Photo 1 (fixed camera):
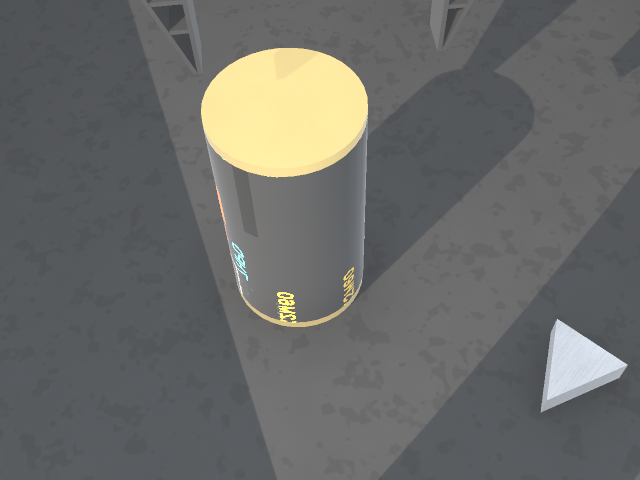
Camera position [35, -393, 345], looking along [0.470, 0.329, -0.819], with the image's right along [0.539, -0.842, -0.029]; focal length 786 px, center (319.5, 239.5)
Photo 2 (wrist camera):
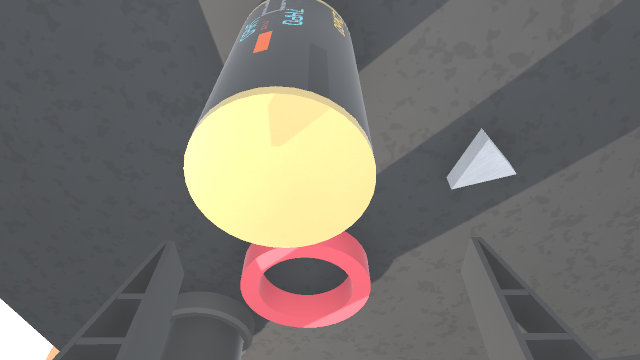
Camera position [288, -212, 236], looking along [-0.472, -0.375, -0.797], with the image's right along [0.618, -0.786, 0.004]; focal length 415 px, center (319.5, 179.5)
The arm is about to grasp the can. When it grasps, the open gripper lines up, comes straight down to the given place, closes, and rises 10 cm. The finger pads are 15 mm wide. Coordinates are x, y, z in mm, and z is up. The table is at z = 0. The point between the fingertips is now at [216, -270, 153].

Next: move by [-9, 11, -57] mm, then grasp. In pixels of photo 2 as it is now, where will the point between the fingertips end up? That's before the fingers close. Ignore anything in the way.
[286, 151]

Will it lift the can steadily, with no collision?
Yes

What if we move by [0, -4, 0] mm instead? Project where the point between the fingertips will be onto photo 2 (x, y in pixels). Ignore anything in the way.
[332, 261]

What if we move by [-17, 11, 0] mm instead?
[260, 270]

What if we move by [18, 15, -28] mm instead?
[319, 139]

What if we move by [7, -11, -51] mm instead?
[353, 161]
